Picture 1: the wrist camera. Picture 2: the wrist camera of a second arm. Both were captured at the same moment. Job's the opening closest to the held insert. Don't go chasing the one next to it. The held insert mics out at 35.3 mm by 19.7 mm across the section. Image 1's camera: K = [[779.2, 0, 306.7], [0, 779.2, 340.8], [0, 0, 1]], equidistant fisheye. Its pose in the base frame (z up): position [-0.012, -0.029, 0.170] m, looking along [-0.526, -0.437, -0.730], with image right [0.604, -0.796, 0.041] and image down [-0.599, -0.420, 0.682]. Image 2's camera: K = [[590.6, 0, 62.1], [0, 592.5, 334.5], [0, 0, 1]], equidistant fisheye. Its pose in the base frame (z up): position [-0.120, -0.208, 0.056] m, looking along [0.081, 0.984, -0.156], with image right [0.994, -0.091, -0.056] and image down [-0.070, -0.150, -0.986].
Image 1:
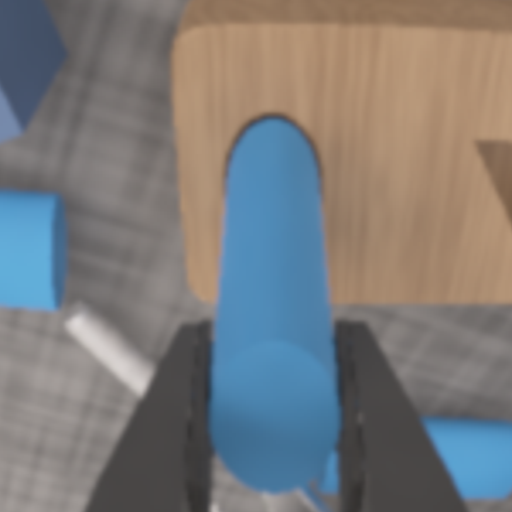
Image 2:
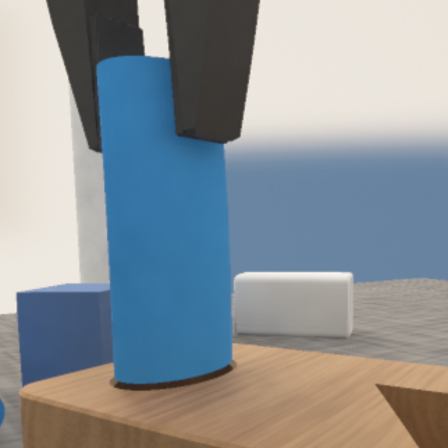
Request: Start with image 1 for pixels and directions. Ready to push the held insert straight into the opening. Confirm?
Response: Yes. It's lined up and straight, so push it straight in.
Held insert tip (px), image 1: [273, 192]
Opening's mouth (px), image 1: [272, 189]
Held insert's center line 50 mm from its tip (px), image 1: [273, 354]
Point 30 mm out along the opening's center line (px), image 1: [273, 274]
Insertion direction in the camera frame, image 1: [-0.04, -0.68, 0.73]
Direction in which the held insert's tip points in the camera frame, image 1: [-0.04, -0.68, 0.73]
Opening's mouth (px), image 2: [176, 371]
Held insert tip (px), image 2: [176, 366]
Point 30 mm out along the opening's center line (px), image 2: [172, 237]
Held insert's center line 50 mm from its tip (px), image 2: [166, 141]
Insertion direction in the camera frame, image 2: [0.06, 0.99, 0.16]
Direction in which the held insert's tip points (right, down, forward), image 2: [0.06, 0.99, 0.15]
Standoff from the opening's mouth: 1.2 mm
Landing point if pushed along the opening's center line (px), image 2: [176, 371]
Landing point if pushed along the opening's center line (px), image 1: [273, 189]
